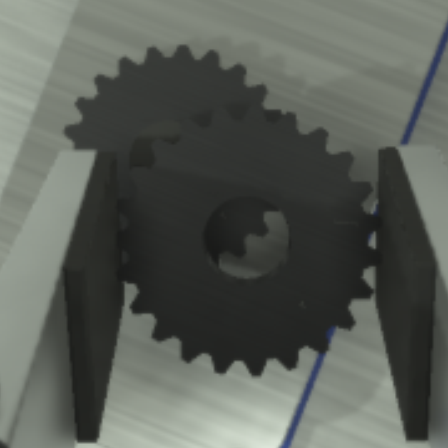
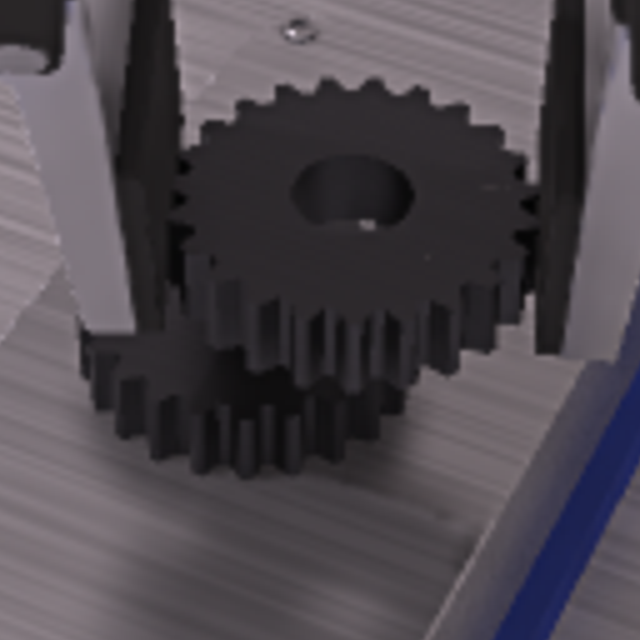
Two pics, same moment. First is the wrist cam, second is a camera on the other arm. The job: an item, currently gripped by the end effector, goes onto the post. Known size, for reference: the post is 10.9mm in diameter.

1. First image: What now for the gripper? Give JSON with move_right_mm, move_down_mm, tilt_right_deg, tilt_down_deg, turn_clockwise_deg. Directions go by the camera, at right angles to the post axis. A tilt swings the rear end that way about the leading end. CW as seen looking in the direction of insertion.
{"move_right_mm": -10.7, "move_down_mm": -10.1, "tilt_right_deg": 0, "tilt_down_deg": 0, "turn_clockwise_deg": 0}
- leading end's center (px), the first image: (246, 236)
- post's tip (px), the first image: (168, 160)
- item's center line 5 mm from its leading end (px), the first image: (246, 238)
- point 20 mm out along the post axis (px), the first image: (155, 161)
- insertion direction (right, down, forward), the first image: [0.05, 0.03, 1.00]
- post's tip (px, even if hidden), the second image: (248, 196)
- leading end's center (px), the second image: (351, 259)
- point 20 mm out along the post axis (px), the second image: (246, 34)
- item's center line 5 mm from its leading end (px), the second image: (352, 219)
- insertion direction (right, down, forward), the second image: [0.01, 0.84, 0.54]
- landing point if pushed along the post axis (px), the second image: (351, 274)
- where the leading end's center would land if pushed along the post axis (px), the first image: (246, 235)
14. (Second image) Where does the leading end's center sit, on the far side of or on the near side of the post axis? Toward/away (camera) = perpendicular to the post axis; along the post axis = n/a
near side
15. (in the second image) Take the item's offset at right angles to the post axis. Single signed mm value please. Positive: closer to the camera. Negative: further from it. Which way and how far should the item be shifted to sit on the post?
-11
